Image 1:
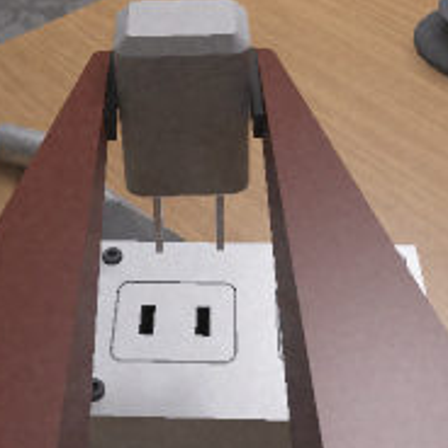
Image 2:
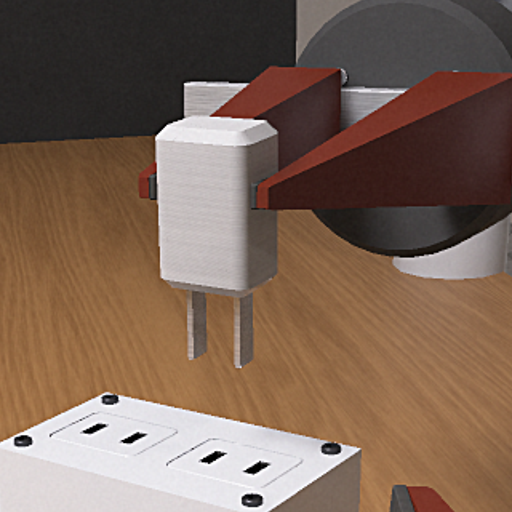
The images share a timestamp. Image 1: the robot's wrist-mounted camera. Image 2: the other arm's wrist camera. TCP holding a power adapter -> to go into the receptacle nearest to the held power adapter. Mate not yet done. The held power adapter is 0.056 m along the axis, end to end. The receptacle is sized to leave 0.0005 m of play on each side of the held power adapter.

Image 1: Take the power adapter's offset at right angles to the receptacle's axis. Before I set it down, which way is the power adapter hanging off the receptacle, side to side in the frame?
Right
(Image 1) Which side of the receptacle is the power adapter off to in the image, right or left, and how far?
Right, 3.8 mm
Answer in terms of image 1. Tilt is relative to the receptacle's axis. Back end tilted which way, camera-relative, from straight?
Away from the camera.
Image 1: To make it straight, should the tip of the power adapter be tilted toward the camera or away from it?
The tip should be tilted 2.5° away from the camera.
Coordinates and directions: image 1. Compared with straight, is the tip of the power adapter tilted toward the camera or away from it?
The tip is tilted 2.5° toward the camera.
